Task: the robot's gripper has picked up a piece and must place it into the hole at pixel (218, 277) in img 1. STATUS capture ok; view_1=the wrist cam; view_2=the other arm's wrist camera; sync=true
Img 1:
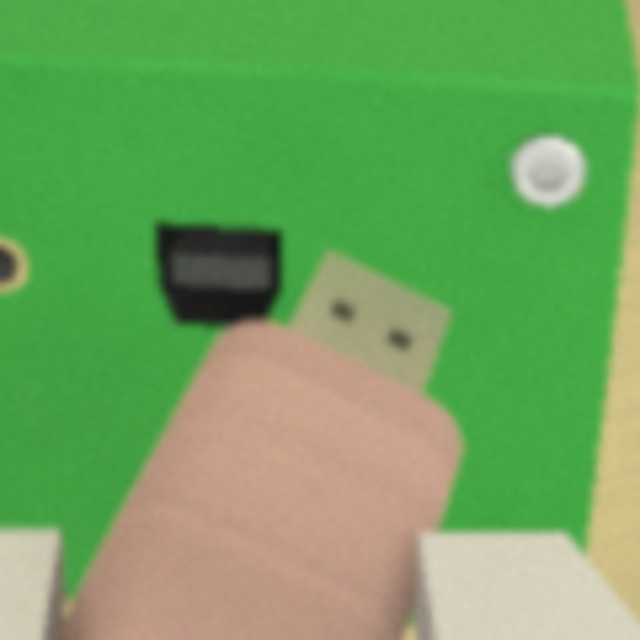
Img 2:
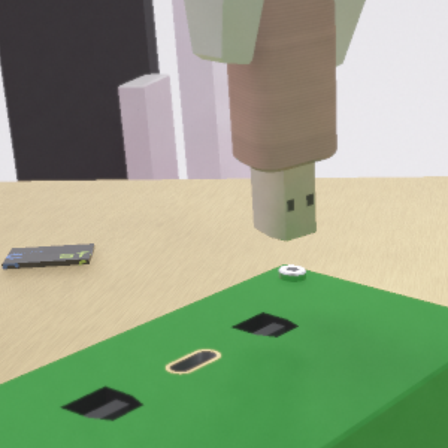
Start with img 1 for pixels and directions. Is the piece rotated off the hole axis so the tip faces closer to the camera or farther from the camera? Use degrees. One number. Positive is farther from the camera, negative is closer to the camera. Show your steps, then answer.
If it were straight, the piece would be seen about 30° from end-on
It's seen about 32° from end-on
Its tail end leans 32 - 30 = 2° farther from the camera, so its tip points closer to the camera
Answer: -2
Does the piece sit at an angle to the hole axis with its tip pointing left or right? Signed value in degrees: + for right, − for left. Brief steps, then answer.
Tip at [366, 325]
20 mm back along its center line: [284, 515]
If it were straight, that would be at [339, 520]
The difference has a component of 54.6 px left
At about 19.73 px/mm, that's 54.6 / 19.73 = 2.8 mm
Its tail end leans asin(2.8 / 20) = 8° that way, so its tip points right
Answer: +8
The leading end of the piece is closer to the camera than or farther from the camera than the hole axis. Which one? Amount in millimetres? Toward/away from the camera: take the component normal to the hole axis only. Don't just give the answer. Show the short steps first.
Img 1: tip at [366, 325], hole at [218, 277]
Img 2: tip at [288, 230], hole at [267, 325]
Let g be the gap along the axis, d the offset away from img 1's camera, and s the offset to the right in img 1
s ≈ 9.6 mm
In img 1 it looks 0.4 mm out along the axis: 0.49 g + 0.87 d - 0.07 s = 0.4
In img 2 it looks 14.9 mm out along the axis: 0.93 g - 0.25 d + 0.26 s = 14.9
Solving: g = 11.9 mm, d = -5.5 mm
Answer: closer, 5.5 mm
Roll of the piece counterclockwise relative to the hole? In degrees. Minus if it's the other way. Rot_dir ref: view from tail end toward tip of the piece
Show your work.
Across its tip, its midline runs from [305, 295] to [426, 355]
Matched to the hole, that would run from [300, 316] to [432, 334]
So it's rolled about 22° clockwise
Answer: -22
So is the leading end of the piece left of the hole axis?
no
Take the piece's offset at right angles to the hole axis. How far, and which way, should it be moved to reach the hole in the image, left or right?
9.6 mm left
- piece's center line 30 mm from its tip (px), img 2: [280, 32]
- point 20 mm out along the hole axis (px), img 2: [271, 195]
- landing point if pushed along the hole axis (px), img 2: [285, 301]
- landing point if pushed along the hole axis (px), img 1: [378, 235]
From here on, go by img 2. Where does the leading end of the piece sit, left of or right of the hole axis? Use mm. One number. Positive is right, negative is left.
+2.6
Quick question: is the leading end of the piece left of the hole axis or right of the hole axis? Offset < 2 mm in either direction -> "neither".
right
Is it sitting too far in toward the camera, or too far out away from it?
Too far out away from it
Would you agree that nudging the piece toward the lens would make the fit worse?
No
